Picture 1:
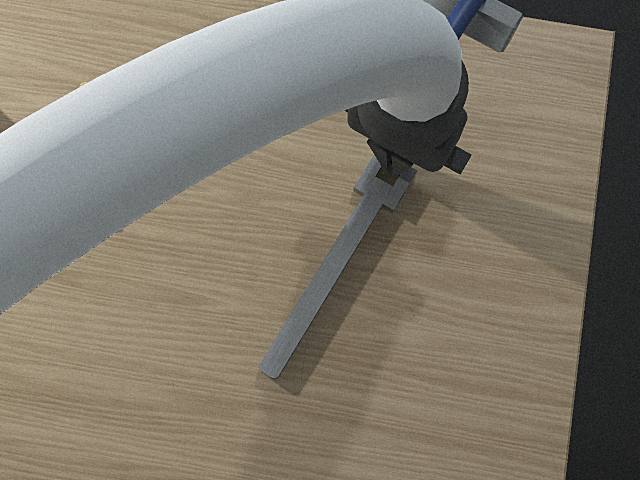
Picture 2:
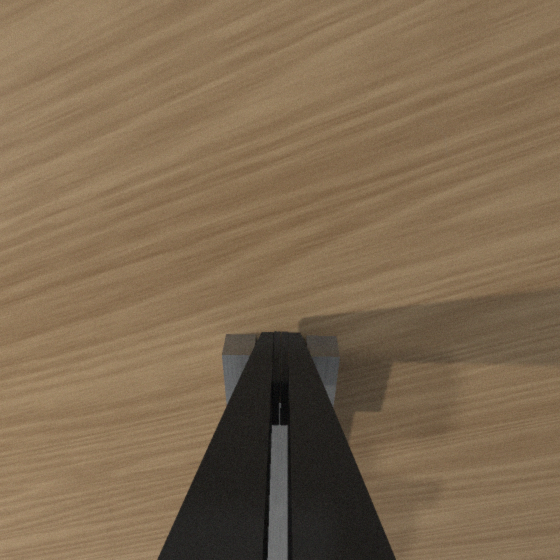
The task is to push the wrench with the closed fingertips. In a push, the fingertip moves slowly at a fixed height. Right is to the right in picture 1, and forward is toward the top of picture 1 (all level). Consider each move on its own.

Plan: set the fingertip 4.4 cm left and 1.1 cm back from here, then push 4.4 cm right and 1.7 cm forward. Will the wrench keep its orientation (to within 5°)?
No

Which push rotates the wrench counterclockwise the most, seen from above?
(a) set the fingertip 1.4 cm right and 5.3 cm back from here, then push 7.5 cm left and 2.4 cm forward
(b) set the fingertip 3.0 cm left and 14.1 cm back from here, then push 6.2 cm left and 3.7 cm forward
(a)

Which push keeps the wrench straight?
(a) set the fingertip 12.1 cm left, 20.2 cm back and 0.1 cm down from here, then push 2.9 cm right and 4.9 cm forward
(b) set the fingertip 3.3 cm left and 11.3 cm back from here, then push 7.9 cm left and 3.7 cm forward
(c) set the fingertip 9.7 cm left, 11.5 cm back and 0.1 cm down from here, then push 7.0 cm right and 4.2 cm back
(a)
